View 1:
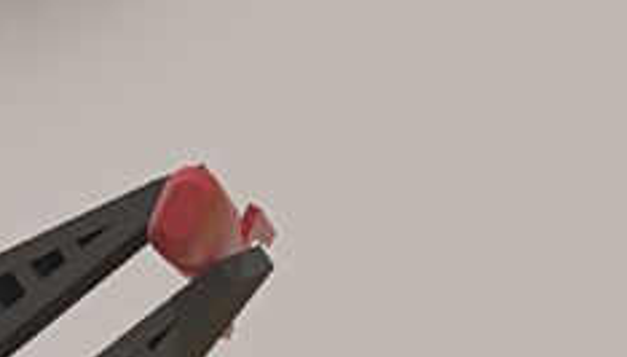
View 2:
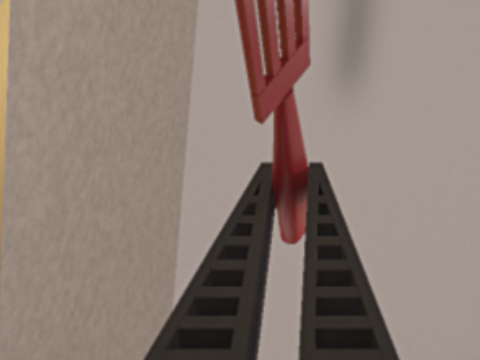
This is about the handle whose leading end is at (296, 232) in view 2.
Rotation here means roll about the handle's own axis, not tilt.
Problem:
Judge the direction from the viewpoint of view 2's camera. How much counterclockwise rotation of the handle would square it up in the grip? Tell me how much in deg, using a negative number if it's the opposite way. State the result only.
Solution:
31
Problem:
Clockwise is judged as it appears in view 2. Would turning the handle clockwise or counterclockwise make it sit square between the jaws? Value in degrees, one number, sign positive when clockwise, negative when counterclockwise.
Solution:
-31
